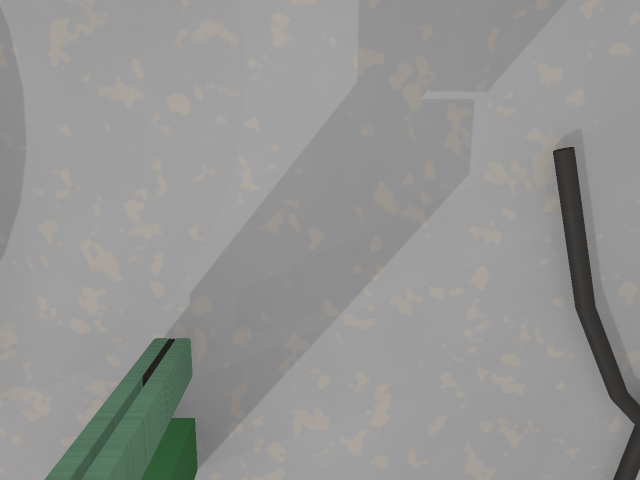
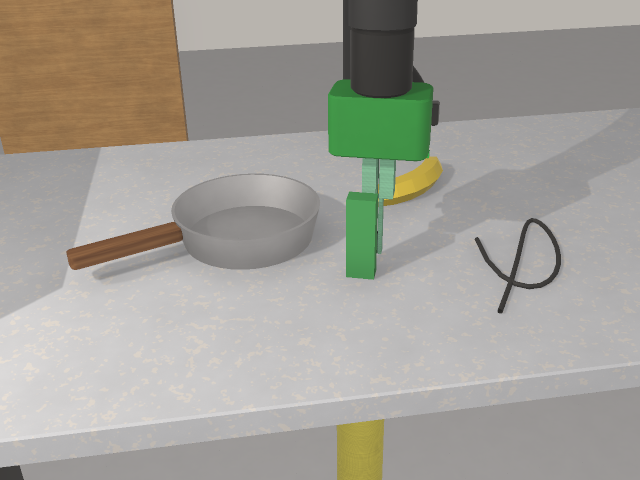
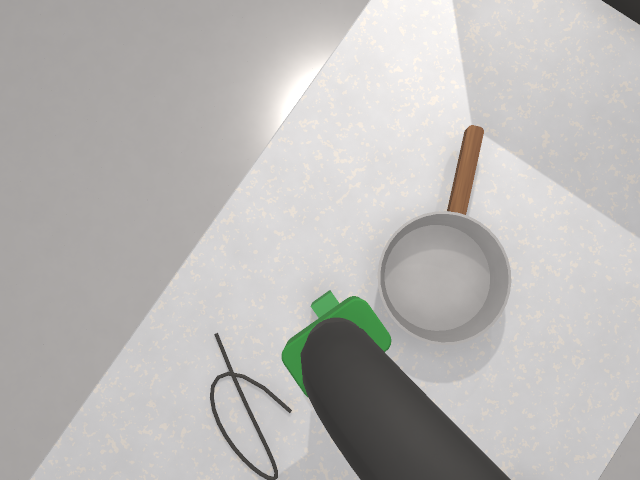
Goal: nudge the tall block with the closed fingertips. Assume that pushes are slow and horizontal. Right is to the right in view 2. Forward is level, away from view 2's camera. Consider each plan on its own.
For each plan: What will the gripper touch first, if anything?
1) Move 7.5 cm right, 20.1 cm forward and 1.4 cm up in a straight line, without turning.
The banana
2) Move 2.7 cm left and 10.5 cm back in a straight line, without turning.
The tall block
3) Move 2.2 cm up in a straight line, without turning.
Nothing
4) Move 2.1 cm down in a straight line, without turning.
The table
